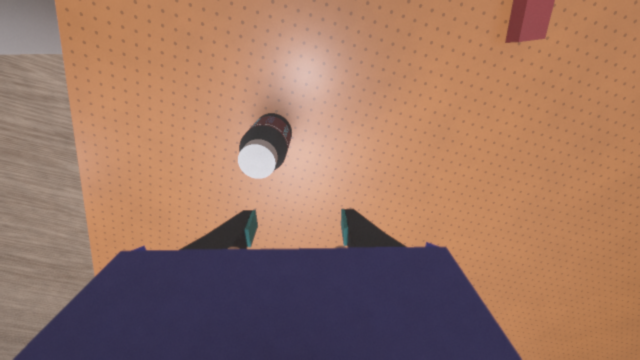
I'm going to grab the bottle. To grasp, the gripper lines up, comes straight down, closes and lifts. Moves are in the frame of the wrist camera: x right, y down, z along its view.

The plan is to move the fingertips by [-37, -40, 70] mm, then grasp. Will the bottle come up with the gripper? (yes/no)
yes

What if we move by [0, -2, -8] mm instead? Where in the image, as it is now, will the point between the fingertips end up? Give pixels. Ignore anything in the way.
[297, 215]

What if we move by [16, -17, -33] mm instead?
[331, 186]

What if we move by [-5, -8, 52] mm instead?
[298, 195]

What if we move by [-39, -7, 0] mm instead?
[225, 204]
